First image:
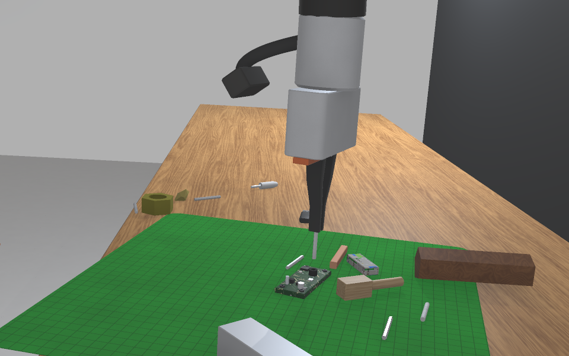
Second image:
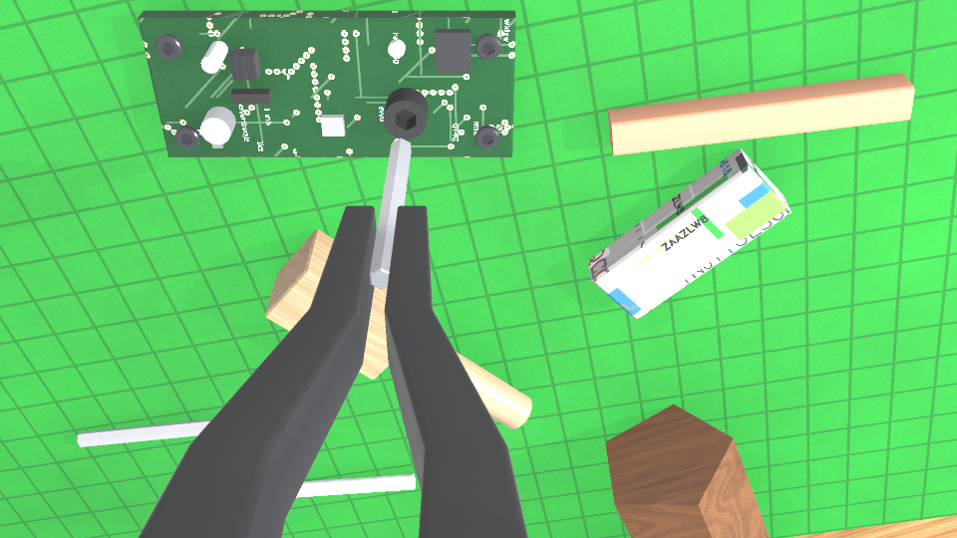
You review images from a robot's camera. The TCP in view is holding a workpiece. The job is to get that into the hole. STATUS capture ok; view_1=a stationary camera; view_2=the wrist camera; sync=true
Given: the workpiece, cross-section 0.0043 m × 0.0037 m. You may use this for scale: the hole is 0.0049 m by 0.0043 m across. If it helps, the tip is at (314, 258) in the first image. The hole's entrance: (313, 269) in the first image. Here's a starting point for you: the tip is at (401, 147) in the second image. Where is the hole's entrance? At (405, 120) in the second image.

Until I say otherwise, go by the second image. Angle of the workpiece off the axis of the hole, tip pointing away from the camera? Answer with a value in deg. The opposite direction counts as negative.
0
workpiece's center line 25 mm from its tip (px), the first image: (315, 235)
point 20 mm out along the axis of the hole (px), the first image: (314, 251)
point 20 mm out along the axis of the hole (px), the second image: (398, 169)
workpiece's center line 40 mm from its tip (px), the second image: (383, 267)
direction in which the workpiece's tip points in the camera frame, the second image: [0.01, -0.59, 0.81]
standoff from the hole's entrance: 11.5 mm
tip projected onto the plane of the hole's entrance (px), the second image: (405, 120)
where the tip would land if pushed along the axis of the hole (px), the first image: (313, 269)
